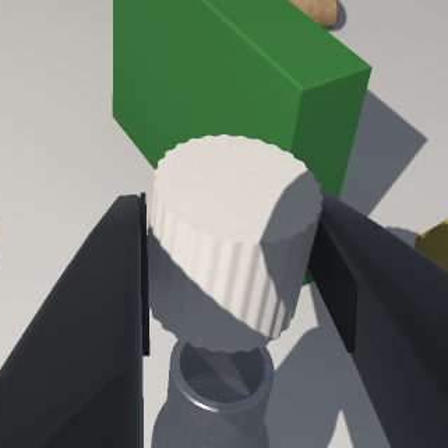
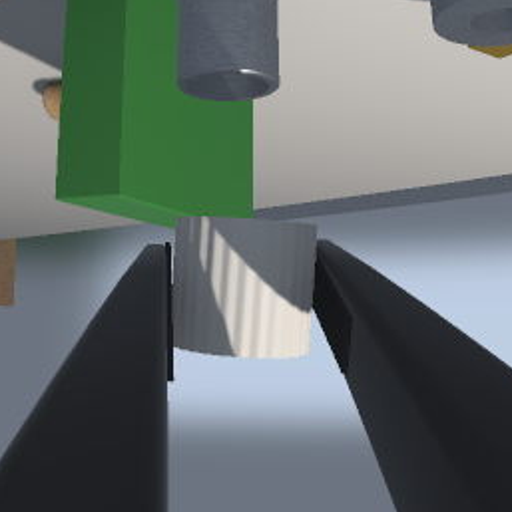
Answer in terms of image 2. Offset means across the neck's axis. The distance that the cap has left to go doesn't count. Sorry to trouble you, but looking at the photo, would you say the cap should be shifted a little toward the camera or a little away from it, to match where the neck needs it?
away
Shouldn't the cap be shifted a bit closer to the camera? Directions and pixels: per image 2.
No
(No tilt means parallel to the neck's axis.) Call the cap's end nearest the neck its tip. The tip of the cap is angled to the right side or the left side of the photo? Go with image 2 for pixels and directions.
It is angled to the right side.
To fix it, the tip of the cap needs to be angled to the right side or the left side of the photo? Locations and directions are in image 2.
It needs to be angled to the left side.
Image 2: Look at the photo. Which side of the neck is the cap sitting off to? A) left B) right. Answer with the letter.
B
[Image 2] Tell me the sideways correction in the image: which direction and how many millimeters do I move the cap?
Left, 3 mm
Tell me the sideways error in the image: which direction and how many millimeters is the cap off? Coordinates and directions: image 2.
Right, 3 mm
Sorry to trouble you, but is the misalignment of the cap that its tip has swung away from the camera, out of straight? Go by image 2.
No
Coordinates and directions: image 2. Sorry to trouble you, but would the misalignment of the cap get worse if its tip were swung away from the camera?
No
